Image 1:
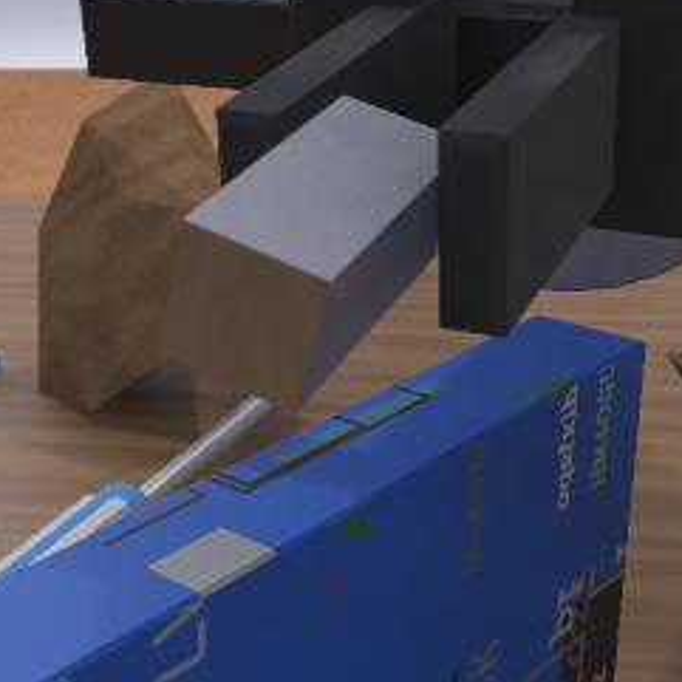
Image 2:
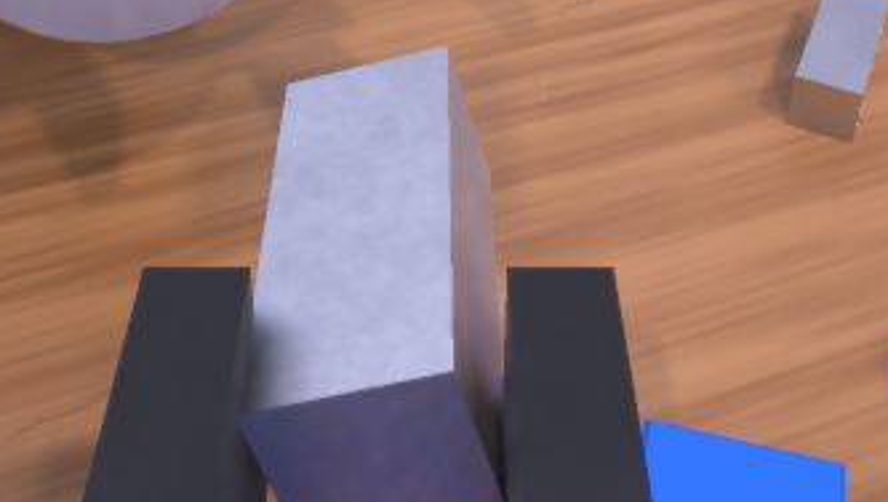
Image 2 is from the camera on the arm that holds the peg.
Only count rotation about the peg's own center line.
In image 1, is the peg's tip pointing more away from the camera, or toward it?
Toward
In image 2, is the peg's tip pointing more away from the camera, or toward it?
Away
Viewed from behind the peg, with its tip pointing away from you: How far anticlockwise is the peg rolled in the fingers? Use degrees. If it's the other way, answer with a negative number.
16
